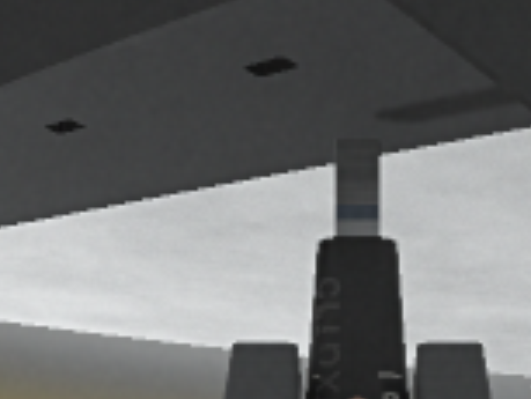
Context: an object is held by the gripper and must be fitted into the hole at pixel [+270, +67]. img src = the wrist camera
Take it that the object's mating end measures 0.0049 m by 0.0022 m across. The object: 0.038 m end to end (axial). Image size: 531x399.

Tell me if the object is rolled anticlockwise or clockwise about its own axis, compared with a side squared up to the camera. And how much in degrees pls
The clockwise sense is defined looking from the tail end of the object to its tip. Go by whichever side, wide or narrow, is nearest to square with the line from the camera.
Unclear from this view: probably between 12° clockwise and 25° anticlockwise. I'd look again from closer, or from another side.

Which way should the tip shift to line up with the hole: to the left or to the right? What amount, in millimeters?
9.8 mm left

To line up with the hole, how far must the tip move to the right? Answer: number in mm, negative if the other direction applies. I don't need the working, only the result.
-9.8

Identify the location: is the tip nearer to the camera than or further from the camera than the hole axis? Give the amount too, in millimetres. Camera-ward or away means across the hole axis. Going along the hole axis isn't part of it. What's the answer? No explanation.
13.0 mm further

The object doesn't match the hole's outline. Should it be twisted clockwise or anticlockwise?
anticlockwise

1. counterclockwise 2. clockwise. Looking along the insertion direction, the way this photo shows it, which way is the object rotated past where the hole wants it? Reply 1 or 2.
2

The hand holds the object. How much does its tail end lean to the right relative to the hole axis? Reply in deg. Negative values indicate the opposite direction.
+4

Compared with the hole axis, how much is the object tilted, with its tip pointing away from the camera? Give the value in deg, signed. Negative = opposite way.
+3

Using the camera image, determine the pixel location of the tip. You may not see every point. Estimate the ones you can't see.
(357, 143)

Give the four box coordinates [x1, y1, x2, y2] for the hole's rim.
[241, 55, 300, 77]

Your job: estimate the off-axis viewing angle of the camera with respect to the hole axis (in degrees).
65

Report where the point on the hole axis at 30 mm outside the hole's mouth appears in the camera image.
(237, 367)

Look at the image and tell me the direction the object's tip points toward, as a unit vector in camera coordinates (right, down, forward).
[0.00, -0.94, 0.35]

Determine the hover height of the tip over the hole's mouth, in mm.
2.2

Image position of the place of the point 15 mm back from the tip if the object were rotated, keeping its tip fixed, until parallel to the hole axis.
(346, 274)

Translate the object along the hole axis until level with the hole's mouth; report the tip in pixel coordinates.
(358, 124)

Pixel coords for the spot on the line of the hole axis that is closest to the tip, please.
(268, 87)
